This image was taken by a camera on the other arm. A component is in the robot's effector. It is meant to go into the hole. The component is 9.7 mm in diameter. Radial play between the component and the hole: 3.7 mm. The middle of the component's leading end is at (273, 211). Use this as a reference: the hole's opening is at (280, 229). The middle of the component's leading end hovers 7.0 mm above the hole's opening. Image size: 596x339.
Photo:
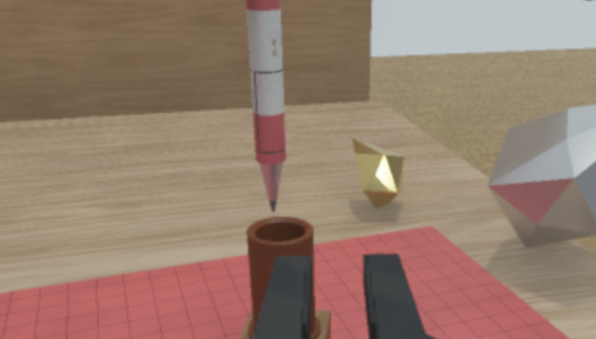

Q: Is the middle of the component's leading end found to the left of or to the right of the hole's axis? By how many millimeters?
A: Left, 2.0 mm
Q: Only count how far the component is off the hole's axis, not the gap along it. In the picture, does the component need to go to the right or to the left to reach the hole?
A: It needs to go to the right.
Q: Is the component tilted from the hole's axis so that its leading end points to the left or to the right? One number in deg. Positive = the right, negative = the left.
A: 0
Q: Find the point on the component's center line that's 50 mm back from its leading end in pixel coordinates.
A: (265, 56)
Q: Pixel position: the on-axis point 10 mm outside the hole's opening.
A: (278, 202)
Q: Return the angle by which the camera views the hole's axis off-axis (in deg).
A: 66°
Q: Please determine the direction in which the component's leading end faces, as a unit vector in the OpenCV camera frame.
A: [0.00, 0.89, 0.46]
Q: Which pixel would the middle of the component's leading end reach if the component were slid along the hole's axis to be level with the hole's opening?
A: (274, 230)
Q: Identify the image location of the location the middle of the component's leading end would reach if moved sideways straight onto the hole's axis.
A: (279, 210)
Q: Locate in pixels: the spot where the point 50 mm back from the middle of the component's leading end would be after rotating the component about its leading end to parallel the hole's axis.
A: (265, 56)
